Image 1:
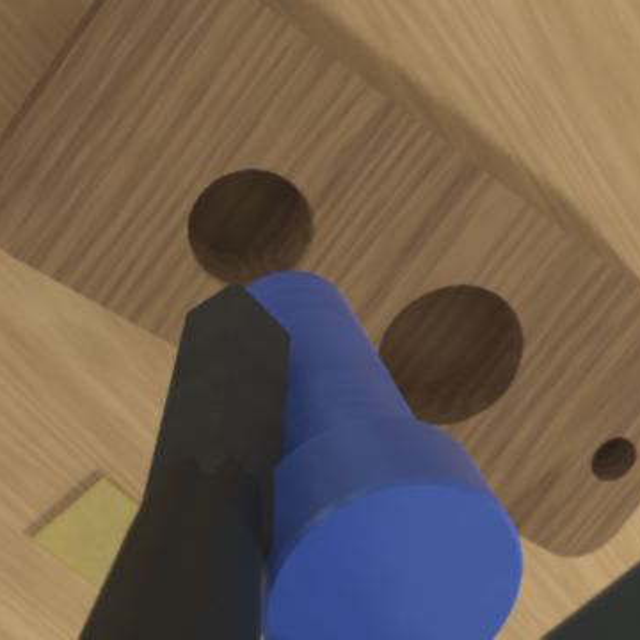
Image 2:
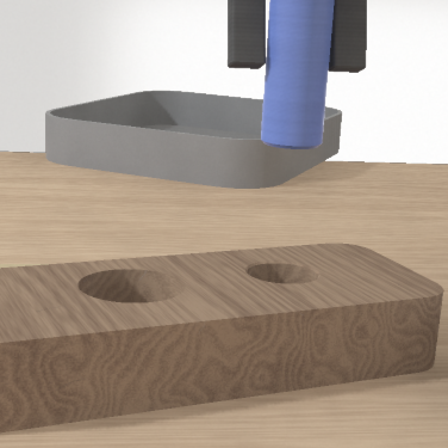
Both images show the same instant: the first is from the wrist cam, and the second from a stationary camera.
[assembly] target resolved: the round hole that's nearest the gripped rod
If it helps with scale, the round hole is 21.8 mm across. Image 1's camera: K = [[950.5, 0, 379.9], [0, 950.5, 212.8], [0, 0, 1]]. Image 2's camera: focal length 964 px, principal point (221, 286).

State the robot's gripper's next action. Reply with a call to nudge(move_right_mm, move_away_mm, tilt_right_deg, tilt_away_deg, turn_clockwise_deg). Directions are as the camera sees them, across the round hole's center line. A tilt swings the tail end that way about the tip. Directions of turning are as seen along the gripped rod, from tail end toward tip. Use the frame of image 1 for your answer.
nudge(0.8, -0.4, 0, 0, 0)

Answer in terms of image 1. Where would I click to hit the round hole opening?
(250, 229)

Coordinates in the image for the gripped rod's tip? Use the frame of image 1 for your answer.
(286, 328)

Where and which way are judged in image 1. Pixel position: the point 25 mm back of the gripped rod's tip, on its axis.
(325, 422)

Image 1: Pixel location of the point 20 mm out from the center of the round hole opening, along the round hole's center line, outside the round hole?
(268, 272)

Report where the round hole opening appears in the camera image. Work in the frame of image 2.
(282, 271)

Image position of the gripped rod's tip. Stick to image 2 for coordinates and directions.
(291, 144)

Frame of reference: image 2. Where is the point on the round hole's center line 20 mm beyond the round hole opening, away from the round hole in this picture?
(287, 208)

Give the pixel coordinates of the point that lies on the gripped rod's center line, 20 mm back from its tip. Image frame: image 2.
(296, 74)

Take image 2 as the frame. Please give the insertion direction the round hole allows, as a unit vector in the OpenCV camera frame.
[-0.05, 0.95, 0.31]

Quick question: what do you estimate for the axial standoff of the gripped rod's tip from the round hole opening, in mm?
39 mm

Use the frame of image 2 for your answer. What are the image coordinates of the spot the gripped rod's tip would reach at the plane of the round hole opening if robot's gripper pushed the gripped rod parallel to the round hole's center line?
(281, 271)

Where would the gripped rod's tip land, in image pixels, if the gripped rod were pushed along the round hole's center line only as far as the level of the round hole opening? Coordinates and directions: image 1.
(246, 233)
